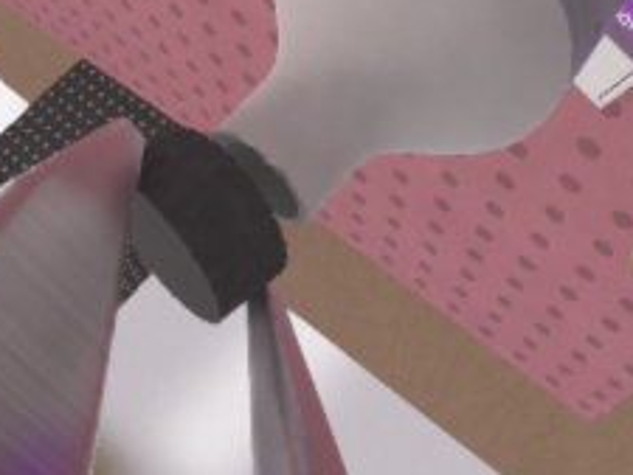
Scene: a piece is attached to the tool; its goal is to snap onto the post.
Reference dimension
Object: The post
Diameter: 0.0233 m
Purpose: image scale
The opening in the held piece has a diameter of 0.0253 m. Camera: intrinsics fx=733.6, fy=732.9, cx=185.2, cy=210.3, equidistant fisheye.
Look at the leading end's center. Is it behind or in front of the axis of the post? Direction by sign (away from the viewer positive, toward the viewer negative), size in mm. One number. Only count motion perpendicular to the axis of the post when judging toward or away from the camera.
-1.2
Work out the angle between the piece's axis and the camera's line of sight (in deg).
70
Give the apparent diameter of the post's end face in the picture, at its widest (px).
126
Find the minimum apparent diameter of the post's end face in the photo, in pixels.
41
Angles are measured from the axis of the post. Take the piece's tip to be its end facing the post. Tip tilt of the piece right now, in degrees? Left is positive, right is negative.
-8°
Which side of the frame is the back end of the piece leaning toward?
Left
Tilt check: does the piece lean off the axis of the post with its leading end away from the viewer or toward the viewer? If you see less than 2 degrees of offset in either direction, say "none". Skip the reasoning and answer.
Away
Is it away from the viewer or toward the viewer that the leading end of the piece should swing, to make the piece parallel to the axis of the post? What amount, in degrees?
4 degrees toward
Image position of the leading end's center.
(226, 201)
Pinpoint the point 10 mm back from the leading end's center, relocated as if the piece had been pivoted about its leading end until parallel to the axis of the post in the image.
(186, 242)
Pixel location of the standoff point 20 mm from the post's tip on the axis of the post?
(180, 260)
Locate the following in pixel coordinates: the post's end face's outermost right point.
(302, 224)
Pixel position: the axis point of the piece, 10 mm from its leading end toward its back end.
(181, 235)
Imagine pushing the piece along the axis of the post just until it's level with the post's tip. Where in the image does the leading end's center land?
(253, 173)
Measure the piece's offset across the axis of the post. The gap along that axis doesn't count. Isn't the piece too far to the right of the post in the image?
No
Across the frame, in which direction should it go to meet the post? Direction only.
right
